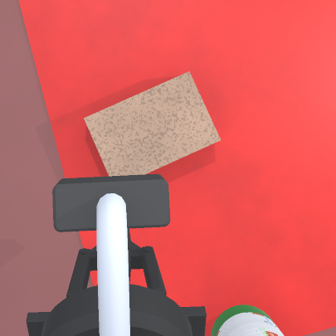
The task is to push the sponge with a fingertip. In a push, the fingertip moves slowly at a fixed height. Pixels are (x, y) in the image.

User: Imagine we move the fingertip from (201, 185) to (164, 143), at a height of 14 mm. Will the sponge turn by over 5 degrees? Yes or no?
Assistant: No
